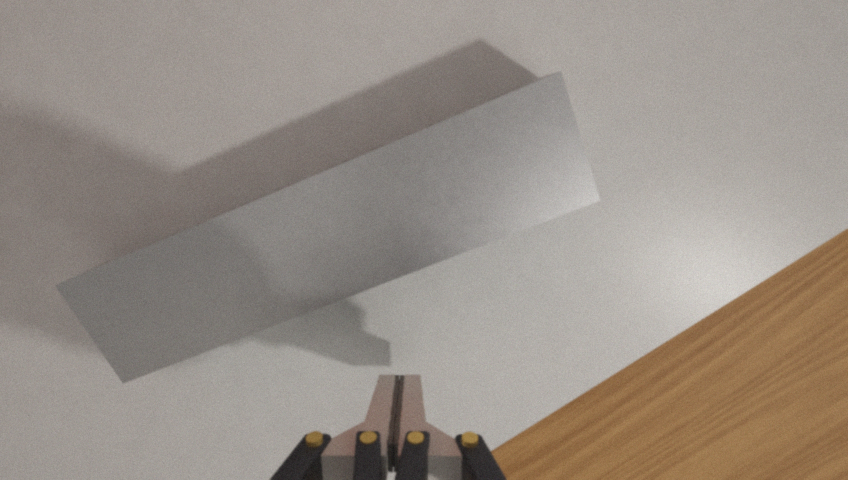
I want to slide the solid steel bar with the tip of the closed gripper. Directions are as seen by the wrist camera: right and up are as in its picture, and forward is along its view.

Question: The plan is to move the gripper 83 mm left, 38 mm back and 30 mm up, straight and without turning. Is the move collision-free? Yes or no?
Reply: Yes

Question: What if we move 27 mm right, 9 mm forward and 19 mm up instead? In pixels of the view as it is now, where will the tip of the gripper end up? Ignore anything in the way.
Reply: (473, 328)

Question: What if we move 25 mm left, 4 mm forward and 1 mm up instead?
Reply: (332, 381)
